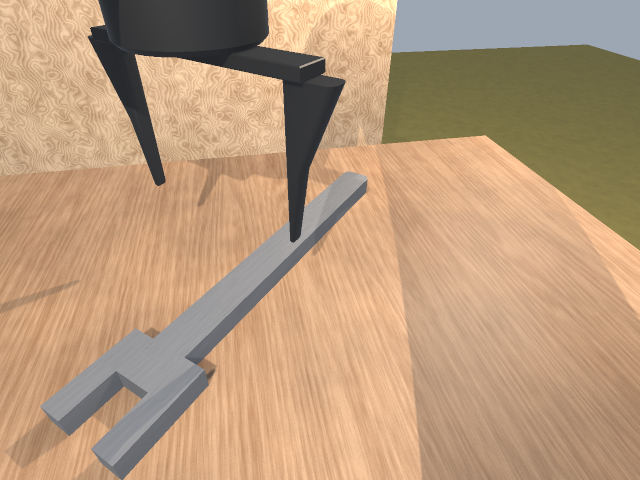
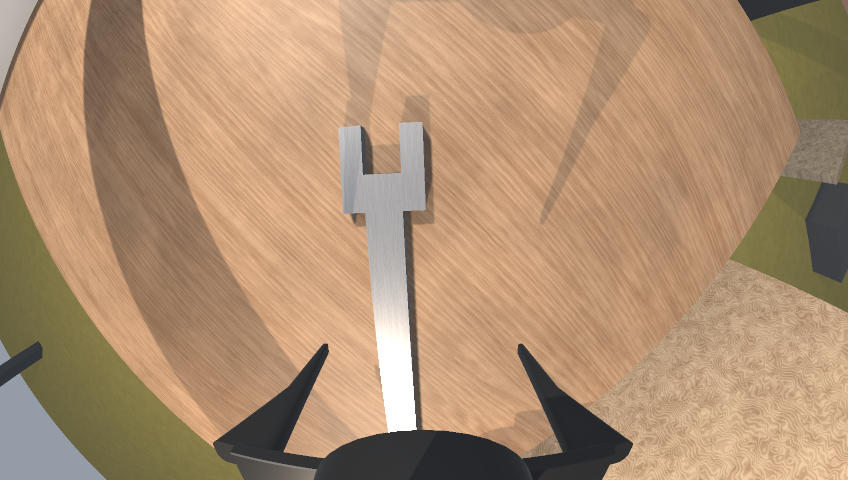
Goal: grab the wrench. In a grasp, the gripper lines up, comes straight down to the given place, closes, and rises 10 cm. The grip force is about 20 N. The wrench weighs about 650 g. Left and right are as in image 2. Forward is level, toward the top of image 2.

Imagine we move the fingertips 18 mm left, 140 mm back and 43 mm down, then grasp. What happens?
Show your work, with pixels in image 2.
Open fingertips: (343, 454) and (462, 457)
Their height above the table: 7 mm
Way in: clear.
The fingers overlap it by 6 mm from their tips.
Width at the pads: 21 mm
Once gripped, the pads press on it head-on.
Weight: about 650 g
Center of mass: (392, 316), 140 mm horizontally from the middle of where it's gripped
That's more twist than the pads can resist.
Answer: It swings in the fingers, since they grip too far from its center of mass.

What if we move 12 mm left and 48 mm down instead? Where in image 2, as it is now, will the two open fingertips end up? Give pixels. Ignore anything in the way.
(330, 310) and (482, 311)

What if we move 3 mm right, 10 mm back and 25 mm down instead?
(344, 341) and (510, 341)

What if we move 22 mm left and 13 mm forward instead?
(288, 324) and (480, 328)

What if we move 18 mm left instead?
(298, 345) and (485, 349)
